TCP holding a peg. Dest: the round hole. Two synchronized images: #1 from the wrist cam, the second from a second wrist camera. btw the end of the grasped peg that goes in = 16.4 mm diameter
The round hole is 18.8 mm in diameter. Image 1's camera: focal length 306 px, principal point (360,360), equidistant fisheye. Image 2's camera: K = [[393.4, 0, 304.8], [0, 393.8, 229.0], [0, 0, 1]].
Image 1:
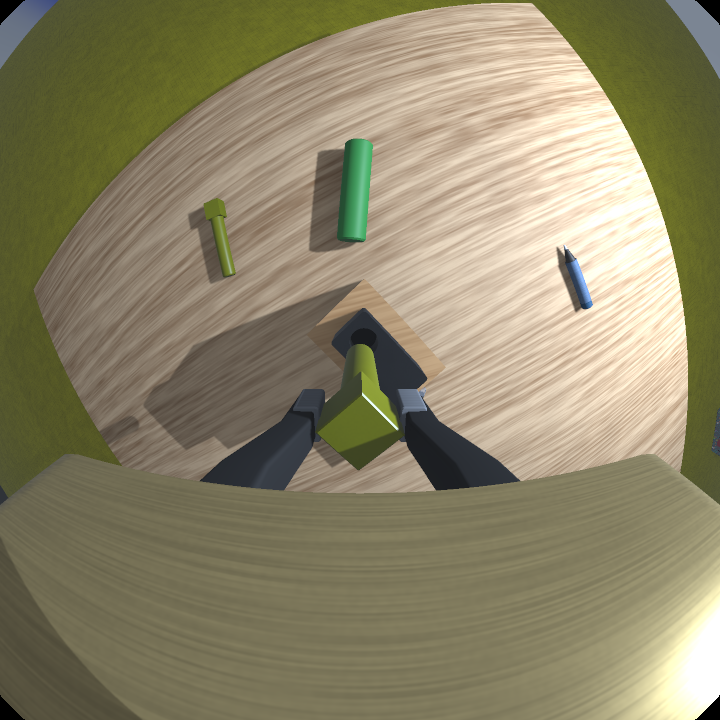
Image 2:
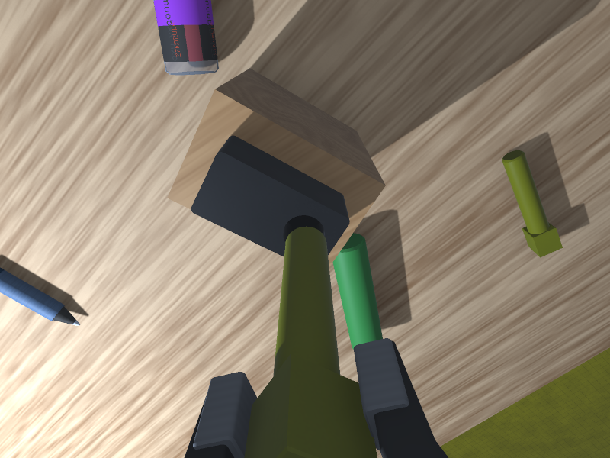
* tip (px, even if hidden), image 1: (360,356)
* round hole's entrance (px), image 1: (363,342)
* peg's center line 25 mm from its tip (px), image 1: (360,368)
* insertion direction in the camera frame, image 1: [0.00, -0.25, 0.97]
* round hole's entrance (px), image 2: (303,234)
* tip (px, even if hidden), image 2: (306,243)
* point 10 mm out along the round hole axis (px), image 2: (303,245)
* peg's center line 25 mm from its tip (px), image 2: (306,278)
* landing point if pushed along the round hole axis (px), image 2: (306,223)
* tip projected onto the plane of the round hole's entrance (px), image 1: (360,349)
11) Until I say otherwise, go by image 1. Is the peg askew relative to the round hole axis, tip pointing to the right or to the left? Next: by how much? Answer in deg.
0°
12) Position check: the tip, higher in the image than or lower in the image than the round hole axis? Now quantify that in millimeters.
5.0 mm lower
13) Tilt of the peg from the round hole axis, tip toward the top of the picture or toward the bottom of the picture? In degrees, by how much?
0°
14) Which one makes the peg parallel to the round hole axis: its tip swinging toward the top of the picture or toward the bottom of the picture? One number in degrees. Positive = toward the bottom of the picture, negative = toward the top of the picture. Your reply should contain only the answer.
0
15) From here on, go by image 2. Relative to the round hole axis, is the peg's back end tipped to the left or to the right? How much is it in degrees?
0°
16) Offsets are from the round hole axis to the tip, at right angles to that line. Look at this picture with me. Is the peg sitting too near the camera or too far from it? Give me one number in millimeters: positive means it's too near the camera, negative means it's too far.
+5.5 mm
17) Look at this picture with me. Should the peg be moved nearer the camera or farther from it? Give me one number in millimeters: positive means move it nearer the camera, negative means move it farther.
-5.5 mm
